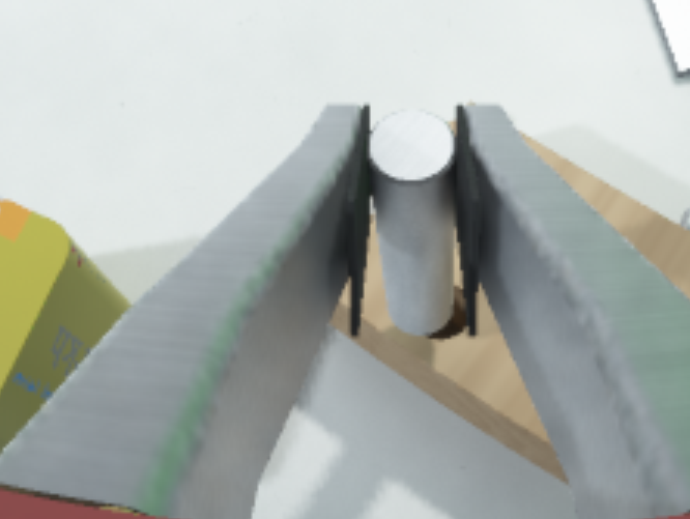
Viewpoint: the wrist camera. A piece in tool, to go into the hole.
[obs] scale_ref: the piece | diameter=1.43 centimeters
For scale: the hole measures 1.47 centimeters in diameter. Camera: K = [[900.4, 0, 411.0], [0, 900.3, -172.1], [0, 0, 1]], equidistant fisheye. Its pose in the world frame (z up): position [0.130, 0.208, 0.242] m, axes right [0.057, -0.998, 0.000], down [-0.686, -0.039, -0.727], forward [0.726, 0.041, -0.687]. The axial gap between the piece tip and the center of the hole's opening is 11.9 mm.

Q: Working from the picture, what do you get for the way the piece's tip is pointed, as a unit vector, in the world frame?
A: [-0.09, -0.03, -1.00]
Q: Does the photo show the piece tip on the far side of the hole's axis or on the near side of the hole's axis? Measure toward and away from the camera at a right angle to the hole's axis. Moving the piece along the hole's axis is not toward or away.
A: near side
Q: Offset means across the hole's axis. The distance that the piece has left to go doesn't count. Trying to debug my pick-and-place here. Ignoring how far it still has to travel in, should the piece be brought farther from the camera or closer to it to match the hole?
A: Farther
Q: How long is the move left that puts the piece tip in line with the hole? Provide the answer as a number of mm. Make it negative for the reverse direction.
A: -4.6
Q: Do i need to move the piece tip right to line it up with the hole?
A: yes
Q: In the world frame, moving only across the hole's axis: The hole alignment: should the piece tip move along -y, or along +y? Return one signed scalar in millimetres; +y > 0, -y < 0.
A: -4.6
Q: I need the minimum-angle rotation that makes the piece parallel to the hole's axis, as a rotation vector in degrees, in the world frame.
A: [2, -5, 0]
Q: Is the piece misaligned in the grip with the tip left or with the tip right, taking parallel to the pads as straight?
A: right
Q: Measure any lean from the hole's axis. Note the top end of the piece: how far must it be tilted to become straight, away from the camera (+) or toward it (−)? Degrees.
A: -5°
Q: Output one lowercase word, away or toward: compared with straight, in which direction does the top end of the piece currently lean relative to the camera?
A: away
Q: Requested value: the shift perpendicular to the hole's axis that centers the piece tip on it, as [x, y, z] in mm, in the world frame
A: [2.8, -4.6, 0.0]
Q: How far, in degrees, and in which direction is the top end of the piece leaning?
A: 2° to the left
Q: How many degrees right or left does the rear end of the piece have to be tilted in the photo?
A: 2° right.
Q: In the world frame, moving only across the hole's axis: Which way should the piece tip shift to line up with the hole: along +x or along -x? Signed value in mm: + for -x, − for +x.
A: -2.8
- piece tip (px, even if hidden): (420, 306)
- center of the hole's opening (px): (440, 310)
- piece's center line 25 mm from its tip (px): (417, 261)
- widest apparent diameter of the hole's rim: 64 px
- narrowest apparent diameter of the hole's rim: 58 px
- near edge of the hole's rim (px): (438, 339)
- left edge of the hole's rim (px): (408, 308)
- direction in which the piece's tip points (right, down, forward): [0.03, 0.79, 0.62]
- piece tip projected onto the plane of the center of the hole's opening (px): (419, 320)
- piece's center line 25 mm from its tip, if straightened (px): (421, 272)
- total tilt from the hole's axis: 6 deg
